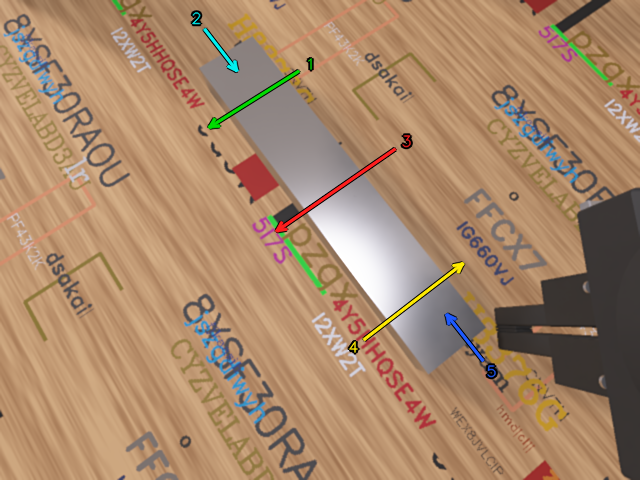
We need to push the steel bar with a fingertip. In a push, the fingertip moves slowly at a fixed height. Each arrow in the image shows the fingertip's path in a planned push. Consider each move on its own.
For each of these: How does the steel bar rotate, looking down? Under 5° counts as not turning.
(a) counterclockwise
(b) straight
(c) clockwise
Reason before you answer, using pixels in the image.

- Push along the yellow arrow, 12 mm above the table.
Center of mass: (330, 194)
Path: (364, 339) to (462, 263)
Looking along the push, its line passes 89 mm right of the center of mass.
Pushing on the right turns it counterclockwise.
Answer: a

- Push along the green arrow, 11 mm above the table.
Center of mass: (330, 194)
Path: (298, 71) to (209, 126)
Looking along the push, its line passes 92 mm right of the center of mass.
Pushing on the right turns it counterclockwise.
Answer: a
